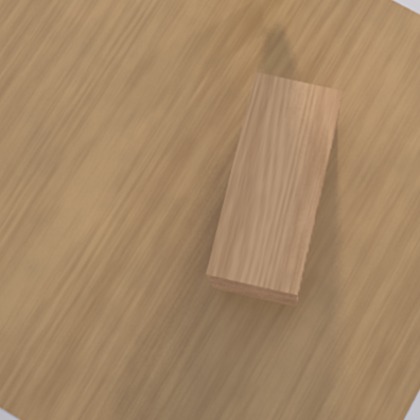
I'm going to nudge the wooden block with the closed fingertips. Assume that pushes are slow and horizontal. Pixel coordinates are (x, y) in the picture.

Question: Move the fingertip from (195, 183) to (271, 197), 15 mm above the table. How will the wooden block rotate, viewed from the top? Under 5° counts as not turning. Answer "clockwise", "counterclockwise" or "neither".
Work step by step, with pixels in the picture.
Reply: In the picture, it goes mostly right.
The center of mass is at (276, 192). Projected to the push's height, it's at (276, 198).
The push's line passes through the center of mass.
Pushing right, through the center of mass, slides it with almost no turn.
Answer: neither
